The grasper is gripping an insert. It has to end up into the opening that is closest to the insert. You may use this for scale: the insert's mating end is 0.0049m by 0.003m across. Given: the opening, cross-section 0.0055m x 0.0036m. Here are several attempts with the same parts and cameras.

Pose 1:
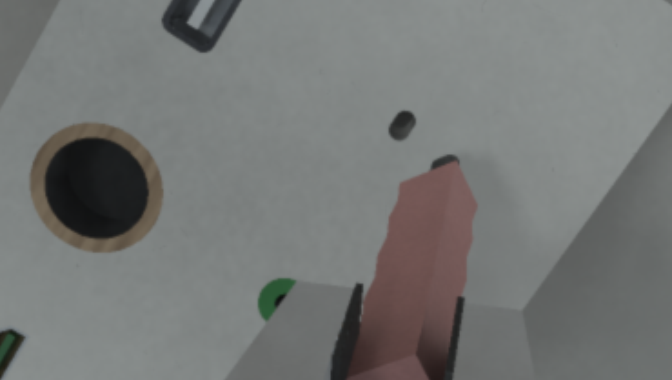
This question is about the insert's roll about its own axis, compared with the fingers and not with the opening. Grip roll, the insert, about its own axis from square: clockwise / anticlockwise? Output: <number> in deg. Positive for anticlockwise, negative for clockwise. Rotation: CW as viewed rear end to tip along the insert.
30.3

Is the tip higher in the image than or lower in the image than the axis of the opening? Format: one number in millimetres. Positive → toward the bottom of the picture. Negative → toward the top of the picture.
5

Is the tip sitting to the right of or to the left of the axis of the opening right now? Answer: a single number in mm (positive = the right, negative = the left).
7
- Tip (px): (445, 163)

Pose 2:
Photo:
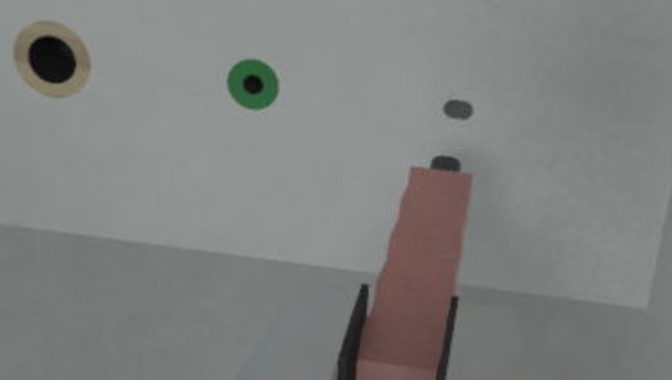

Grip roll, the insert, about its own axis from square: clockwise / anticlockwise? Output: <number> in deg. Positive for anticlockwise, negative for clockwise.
0.0

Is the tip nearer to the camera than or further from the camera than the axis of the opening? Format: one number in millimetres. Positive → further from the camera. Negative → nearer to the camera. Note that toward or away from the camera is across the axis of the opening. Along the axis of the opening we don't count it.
0

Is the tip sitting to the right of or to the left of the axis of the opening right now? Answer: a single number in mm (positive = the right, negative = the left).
0
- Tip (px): (446, 163)

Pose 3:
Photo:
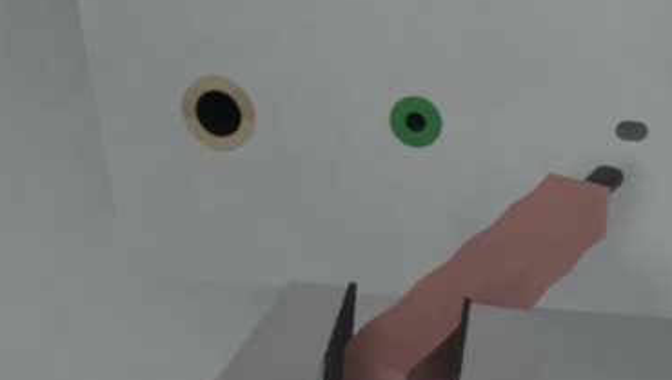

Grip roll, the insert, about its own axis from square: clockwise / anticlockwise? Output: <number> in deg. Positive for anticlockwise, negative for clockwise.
4.9

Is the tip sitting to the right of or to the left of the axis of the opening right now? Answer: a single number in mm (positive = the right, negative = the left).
-1
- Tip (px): (611, 174)
